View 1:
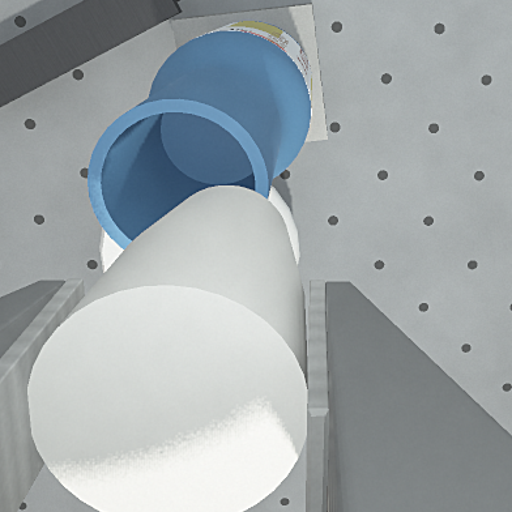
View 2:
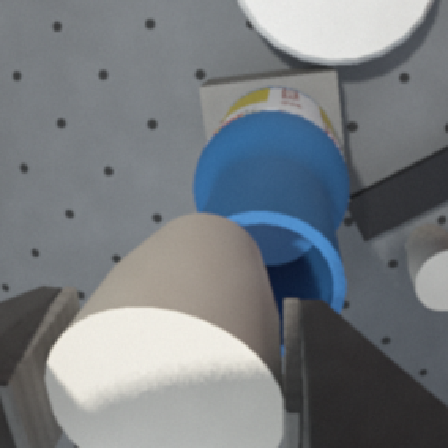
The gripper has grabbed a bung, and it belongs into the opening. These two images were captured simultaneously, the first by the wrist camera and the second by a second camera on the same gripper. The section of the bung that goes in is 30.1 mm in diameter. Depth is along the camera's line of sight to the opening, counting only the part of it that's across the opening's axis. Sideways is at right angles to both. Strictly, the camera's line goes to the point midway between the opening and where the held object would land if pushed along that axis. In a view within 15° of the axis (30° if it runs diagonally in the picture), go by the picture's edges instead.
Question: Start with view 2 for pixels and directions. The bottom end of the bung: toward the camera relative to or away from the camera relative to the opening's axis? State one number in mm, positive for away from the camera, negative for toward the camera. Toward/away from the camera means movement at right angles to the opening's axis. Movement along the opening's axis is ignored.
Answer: -6.2

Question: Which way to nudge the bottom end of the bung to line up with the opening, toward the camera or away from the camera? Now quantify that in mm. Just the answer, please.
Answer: Away, 6.2 mm
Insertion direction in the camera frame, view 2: [-0.03, -0.20, 0.98]
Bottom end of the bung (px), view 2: x=204, y=267
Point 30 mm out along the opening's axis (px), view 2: x=254, y=373
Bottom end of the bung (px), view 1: x=228, y=242
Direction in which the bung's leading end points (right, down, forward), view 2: [-0.03, -0.20, 0.98]
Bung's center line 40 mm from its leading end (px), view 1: x=176, y=393
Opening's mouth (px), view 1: x=178, y=186
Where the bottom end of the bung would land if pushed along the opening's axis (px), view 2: x=209, y=252
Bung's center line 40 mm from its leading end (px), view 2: x=165, y=396

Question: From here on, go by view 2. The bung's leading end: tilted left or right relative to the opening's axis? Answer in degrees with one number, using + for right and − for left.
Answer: 0
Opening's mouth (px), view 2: x=262, y=289
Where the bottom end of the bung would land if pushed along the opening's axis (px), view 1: x=233, y=226
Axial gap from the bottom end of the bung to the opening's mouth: 7.3 mm
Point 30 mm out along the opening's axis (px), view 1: x=128, y=258

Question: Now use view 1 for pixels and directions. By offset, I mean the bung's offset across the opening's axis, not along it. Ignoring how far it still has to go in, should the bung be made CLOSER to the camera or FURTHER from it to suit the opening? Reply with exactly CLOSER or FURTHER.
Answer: CLOSER

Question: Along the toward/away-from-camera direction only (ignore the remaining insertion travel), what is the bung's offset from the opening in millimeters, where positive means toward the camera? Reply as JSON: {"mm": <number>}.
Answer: {"mm": -2.8}
